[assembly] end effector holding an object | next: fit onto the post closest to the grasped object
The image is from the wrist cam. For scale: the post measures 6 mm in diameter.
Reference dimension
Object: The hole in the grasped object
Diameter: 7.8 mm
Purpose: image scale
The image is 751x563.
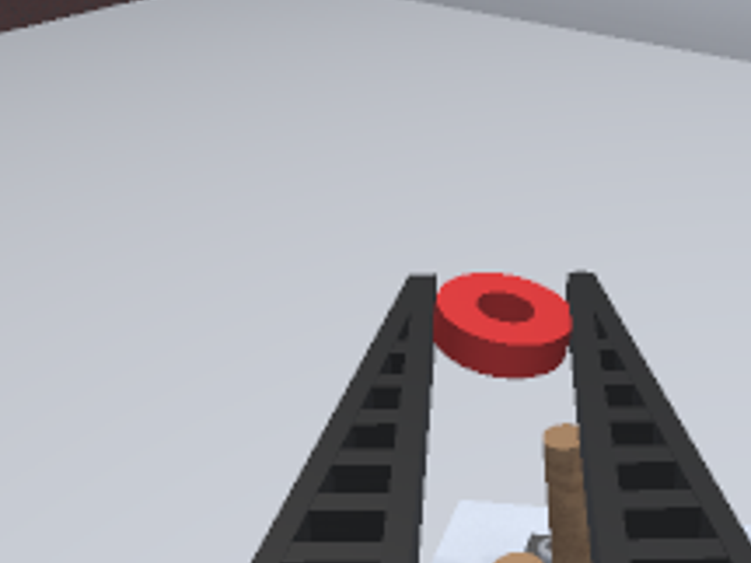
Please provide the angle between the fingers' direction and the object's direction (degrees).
90°

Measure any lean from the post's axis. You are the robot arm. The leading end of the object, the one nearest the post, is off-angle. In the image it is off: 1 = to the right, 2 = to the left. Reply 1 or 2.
2

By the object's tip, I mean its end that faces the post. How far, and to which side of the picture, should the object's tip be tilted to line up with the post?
14° to the right

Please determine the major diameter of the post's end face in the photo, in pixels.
45 px

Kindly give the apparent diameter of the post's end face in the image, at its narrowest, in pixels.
25 px

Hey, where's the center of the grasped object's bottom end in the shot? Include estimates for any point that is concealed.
(498, 341)

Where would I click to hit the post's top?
(565, 436)

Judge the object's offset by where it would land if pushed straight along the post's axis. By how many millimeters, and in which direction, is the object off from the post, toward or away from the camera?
5.2 mm away from the camera

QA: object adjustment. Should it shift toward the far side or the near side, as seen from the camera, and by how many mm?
Near side, 5.2 mm

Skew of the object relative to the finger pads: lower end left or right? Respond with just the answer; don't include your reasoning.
Left

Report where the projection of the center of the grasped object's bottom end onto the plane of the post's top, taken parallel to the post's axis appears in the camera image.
(505, 419)

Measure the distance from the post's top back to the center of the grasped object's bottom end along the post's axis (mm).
12.1 mm

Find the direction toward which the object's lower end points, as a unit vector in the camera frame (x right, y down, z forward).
[-0.16, 0.87, 0.47]

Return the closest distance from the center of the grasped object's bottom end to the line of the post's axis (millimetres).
9.3 mm
